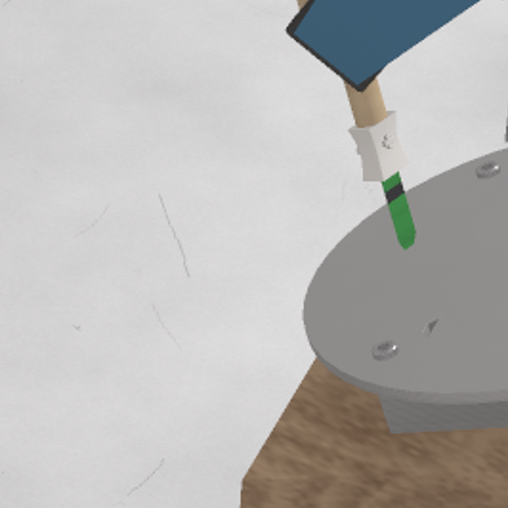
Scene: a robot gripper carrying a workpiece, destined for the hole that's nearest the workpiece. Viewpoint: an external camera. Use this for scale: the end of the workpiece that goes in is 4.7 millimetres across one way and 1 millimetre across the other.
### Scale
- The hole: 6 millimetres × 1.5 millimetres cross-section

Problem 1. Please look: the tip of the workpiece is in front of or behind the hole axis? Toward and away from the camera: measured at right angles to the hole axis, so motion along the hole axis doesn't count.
Behind

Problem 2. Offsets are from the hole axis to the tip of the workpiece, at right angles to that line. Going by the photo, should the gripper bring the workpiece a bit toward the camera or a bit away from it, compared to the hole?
A bit toward the camera, 1 mm.

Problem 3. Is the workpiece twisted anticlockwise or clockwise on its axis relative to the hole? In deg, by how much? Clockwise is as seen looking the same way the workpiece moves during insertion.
Can't tell exactly from this view: probably between 44.0° clockwise and 12.0° clockwise. I'd look again from closer, or from another side.

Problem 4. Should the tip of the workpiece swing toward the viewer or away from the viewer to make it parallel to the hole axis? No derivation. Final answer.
Away

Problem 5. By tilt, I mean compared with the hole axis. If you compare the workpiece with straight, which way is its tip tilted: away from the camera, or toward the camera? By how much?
Toward the camera, 7.0 degrees
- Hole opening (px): (428,328)
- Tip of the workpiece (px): (408,247)
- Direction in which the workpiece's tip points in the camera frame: [0.28, 0.90, 0.34]
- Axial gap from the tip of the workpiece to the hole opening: 15 mm
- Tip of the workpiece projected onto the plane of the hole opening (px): (432,323)
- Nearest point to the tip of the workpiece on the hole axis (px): (405,252)
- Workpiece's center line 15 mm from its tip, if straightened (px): (384,169)
